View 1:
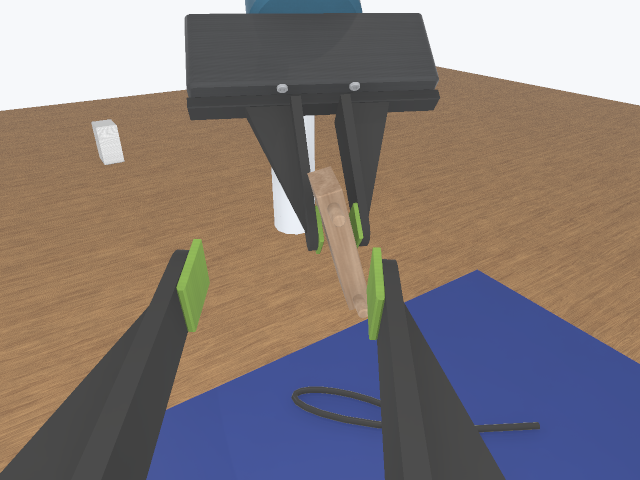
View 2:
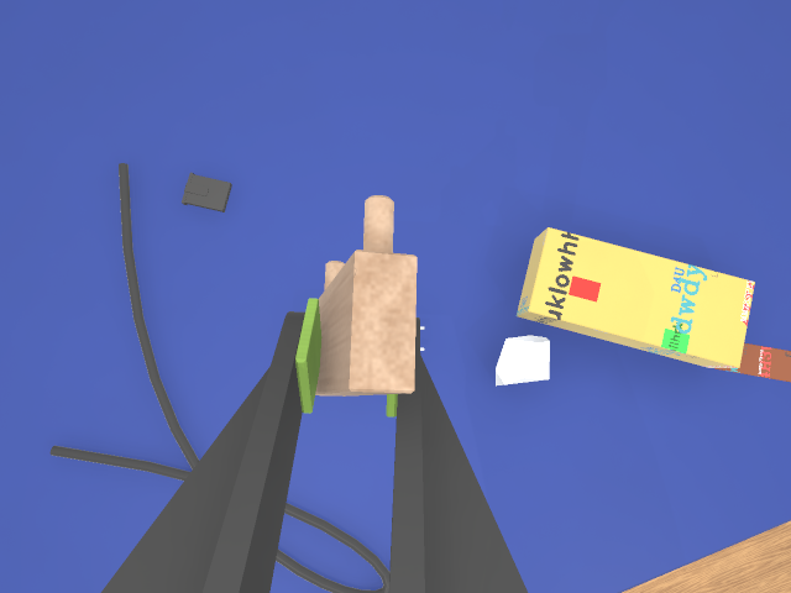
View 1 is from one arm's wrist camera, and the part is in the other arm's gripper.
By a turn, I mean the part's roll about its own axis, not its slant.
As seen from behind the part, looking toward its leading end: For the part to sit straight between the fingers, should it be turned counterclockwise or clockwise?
Counterclockwise
